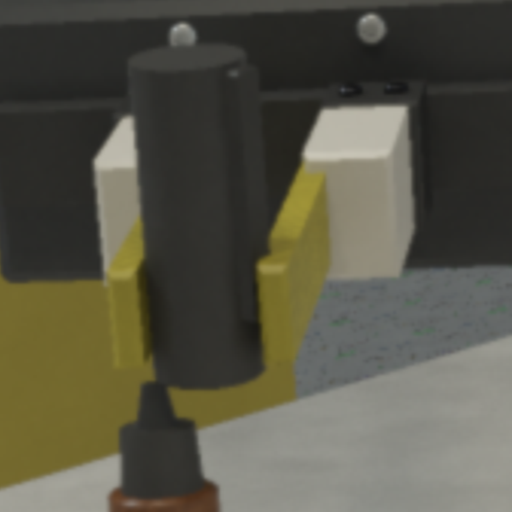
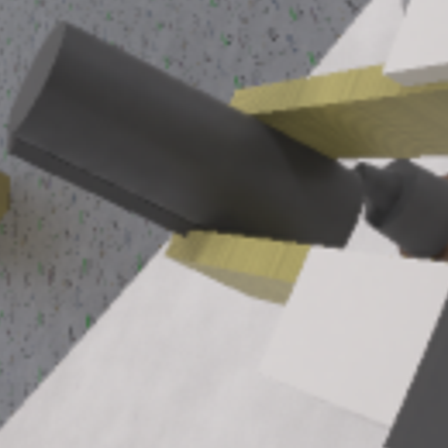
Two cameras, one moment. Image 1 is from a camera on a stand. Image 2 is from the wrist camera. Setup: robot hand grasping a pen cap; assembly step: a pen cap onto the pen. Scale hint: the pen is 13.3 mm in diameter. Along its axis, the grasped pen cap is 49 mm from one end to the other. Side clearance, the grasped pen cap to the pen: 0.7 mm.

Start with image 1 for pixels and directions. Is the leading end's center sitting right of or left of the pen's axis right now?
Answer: right

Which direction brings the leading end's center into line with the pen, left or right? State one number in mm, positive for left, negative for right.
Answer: 8.9

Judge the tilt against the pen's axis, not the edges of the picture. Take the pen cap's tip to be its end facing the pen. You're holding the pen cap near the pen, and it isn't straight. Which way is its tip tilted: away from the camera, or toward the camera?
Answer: away

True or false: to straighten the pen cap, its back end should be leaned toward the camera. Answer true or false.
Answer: false
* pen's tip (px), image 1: (153, 383)
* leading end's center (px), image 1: (210, 372)
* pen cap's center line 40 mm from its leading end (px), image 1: (190, 119)
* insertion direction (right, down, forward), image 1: [0.08, 0.96, 0.26]
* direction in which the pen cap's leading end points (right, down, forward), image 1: [0.08, 0.93, 0.37]
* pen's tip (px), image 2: (357, 173)
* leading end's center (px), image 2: (330, 223)
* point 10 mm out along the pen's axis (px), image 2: (307, 143)
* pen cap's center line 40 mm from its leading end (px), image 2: (95, 106)
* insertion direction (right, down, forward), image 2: [0.85, 0.44, 0.28]
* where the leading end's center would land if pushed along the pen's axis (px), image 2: (335, 227)
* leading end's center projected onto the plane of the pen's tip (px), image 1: (210, 379)

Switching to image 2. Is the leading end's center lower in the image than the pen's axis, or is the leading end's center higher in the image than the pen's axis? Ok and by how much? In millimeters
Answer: lower, 8.6 mm

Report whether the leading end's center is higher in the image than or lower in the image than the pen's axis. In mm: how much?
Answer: lower, 8.6 mm
